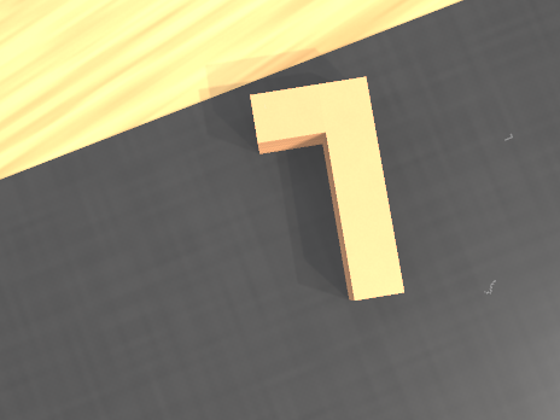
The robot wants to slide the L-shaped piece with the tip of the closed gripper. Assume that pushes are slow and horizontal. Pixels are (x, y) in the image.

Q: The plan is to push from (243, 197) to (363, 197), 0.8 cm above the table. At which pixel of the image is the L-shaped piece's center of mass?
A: (340, 174)

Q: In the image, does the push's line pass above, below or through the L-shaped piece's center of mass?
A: Below it

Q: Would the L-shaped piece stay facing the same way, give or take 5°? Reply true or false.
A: false
